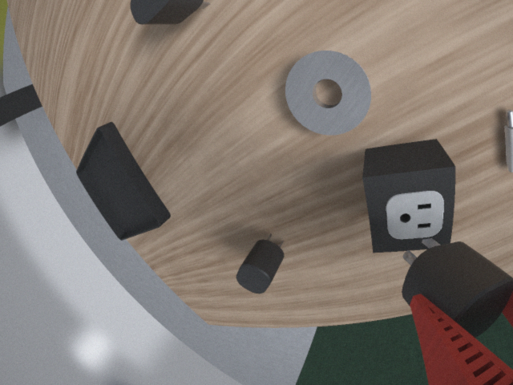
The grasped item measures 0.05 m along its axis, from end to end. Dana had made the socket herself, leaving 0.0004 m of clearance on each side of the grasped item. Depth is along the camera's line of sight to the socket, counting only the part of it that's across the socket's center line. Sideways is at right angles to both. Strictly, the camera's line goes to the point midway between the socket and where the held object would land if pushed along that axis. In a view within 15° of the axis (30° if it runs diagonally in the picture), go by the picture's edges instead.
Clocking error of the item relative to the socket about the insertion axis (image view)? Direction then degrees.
CW 17.4 deg
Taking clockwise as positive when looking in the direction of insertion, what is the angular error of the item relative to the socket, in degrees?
17.4°
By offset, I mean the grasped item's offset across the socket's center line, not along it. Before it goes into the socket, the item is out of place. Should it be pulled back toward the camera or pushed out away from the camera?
Pulled back
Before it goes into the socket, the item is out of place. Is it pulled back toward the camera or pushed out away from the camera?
Pushed out
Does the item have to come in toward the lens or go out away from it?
in
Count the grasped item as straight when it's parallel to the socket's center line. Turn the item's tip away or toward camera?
toward
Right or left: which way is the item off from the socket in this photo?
It's off to the left.
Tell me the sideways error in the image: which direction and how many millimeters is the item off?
Left, 2.4 mm
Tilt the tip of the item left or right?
Right
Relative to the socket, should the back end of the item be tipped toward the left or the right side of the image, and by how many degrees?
Toward the left side, 31.0 degrees
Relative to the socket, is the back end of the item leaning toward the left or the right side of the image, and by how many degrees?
Toward the right side, 31.0 degrees
